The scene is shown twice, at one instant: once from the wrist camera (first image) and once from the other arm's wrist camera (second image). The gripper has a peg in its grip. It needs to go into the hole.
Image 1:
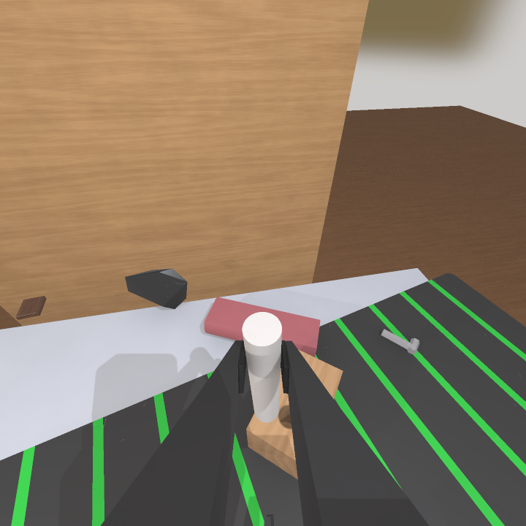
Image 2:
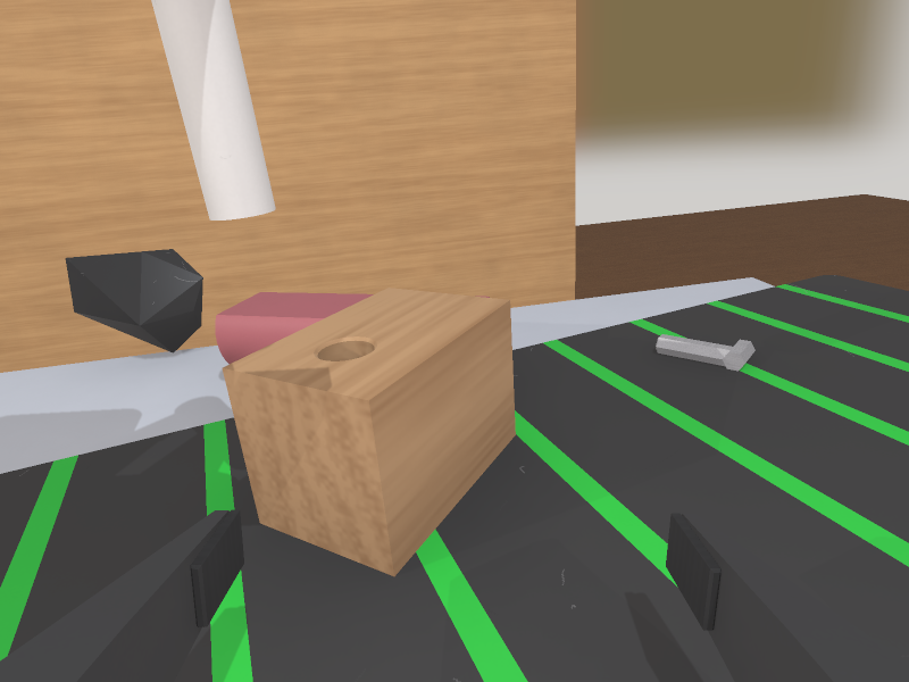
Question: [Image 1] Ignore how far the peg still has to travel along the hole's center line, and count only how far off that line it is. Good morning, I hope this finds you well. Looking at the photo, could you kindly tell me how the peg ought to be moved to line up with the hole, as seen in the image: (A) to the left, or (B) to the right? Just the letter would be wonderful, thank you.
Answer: B
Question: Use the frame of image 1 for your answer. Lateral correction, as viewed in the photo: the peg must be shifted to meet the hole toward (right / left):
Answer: Right
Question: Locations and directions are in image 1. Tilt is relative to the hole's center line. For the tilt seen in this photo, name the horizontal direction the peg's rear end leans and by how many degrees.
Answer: Left, 2.1°
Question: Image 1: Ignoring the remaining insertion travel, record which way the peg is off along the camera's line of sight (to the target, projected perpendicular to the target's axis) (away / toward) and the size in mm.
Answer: Toward, 11.3 mm
